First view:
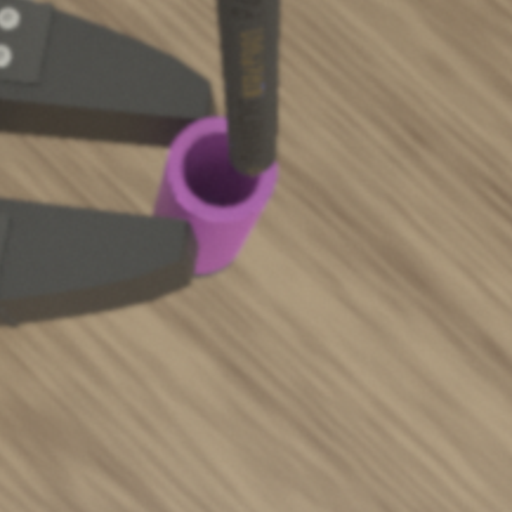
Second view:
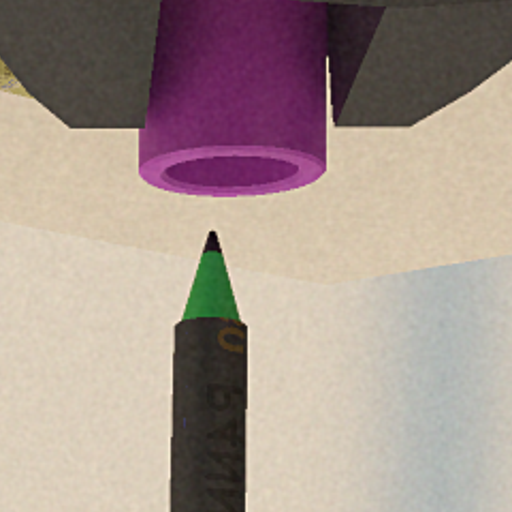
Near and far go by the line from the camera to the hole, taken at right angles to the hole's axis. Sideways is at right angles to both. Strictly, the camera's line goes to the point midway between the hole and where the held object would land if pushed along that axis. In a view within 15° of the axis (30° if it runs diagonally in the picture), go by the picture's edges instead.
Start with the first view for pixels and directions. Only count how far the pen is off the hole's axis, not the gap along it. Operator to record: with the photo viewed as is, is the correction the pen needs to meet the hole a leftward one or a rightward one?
Leftward

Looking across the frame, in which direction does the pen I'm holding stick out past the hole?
To the right.

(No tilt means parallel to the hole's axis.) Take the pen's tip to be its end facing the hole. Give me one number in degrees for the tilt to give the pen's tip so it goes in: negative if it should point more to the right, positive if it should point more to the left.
+8°

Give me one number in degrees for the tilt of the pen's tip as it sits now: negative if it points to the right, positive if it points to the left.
-8°

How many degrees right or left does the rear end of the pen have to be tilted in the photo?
8° right.
